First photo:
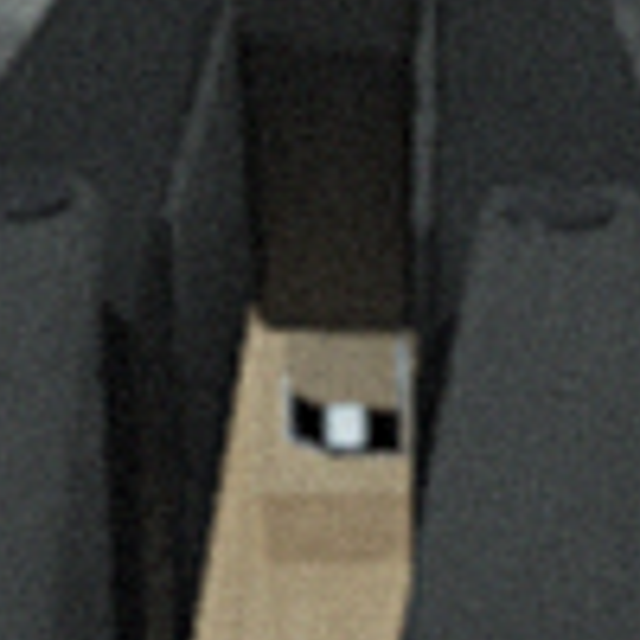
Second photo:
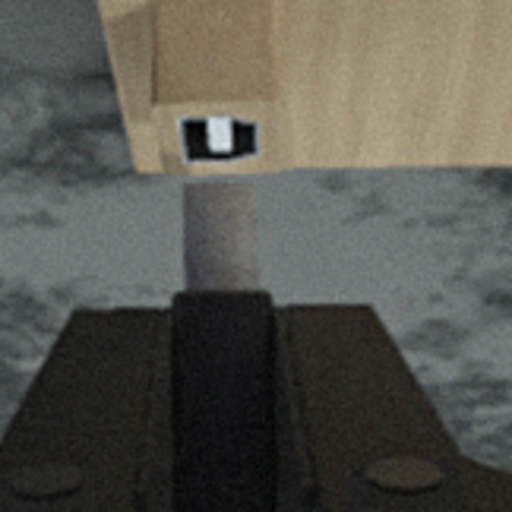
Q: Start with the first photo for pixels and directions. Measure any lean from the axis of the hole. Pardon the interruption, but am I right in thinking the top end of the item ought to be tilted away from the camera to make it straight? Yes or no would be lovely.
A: No
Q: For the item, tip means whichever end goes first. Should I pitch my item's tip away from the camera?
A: Yes.
